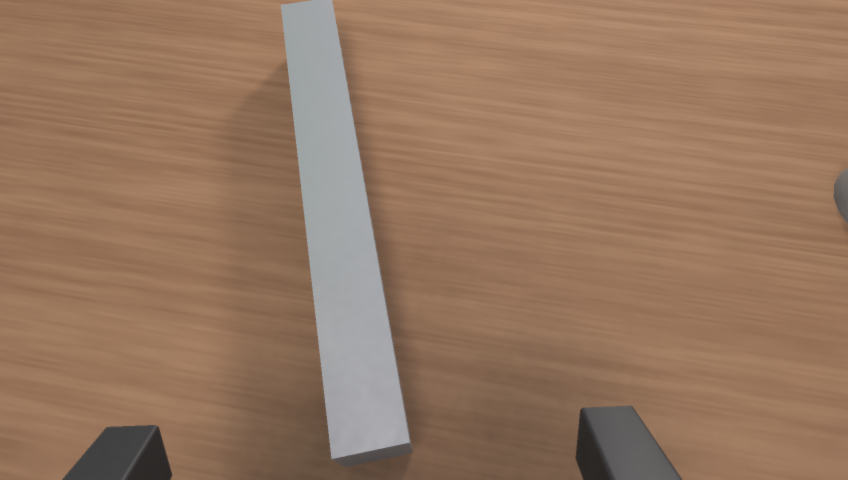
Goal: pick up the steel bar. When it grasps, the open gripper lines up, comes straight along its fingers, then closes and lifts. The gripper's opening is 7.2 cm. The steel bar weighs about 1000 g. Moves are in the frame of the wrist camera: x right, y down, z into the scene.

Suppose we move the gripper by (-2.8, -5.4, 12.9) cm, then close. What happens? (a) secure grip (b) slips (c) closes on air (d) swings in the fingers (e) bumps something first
a

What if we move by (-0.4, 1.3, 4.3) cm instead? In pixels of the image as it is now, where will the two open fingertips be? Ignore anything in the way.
(230, 437) and (513, 426)

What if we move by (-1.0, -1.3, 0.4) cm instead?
(120, 370) and (518, 354)

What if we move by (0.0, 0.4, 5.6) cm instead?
(261, 385) and (520, 375)

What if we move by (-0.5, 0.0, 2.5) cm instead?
(196, 407) and (521, 393)

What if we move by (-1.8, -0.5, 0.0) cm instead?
(64, 425) and (476, 408)

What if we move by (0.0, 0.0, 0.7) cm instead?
(182, 437) and (566, 421)
